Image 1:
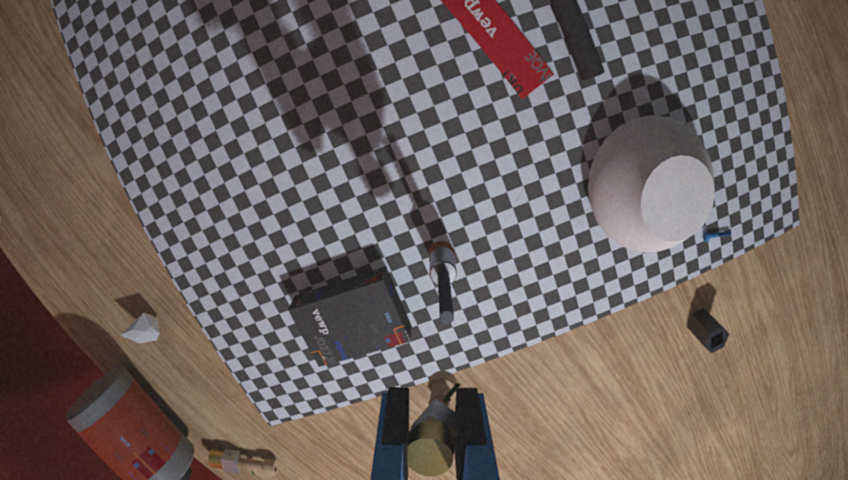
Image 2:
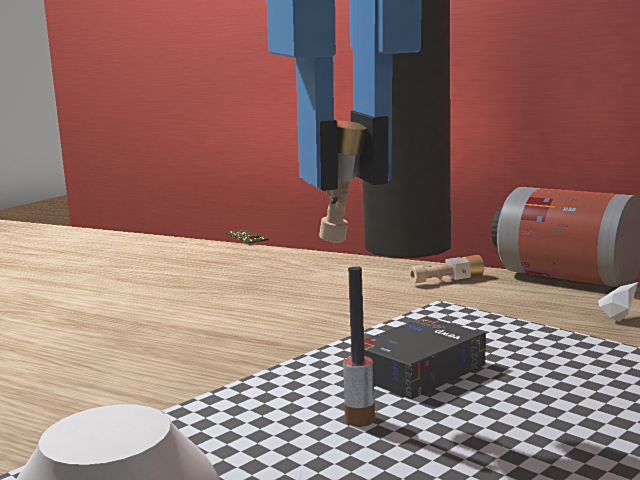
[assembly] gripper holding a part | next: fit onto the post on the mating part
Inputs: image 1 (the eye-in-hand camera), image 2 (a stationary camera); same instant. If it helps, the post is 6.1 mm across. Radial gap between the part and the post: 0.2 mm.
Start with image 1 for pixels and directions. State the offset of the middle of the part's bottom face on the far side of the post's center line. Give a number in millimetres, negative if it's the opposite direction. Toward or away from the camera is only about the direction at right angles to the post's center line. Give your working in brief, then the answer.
Image 1: leading end at (442, 383), post at (446, 317)
Image 2: leading end at (332, 237), post at (355, 268)
Let g be the gap along the axis, d the offset away from image 1's camera, and s the offset to the right in image 1
s ≈ -3.4 mm
In image 1 it looks 28.4 mm out along the axis: 0.5 g + 0.87 d + 0.02 s = 28.4
In image 2 it looks 14.9 mm out along the axis: 0.96 g + 0.24 d - 0.13 s = 14.9
Solving: g = 8.0 mm, d = 28.1 mm
Answer: 28.1

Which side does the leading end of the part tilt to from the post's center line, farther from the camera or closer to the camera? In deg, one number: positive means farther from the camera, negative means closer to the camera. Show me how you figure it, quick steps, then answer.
If it were straight, the part would be seen about 38° from end-on
It's seen about 28° from end-on
Its tail end leans 38 - 28 = 10° closer to the camera, so its leading end points farther from the camera
Answer: 10

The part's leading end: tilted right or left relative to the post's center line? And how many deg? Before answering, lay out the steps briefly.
Leading end at (442, 383)
50 mm back along its center line: (430, 449)
If it were straight, that would be at (447, 469)
The difference has a component of 15.0 px left
At about 2.94 px/mm, that's 15.0 / 2.94 = 5.1 mm
Its tail end leans asin(5.1 / 50) = 6° that way, so its leading end points right
Answer: right, 6 degrees

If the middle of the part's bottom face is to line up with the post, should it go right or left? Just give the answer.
right
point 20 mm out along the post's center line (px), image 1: (448, 343)
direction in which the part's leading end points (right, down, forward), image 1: [0.12, -0.16, 0.98]
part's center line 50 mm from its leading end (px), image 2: (347, 135)
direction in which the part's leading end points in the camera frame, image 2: [-0.13, 0.93, 0.35]
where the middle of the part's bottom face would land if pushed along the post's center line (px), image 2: (332, 254)
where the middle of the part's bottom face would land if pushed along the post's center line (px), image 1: (442, 372)

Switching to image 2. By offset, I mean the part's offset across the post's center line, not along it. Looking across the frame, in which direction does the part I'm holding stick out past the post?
To the left.

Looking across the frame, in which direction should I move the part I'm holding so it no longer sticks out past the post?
To the right.

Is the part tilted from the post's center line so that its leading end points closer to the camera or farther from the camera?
farther

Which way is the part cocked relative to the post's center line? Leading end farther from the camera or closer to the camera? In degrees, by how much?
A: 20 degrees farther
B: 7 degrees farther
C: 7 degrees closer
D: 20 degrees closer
B
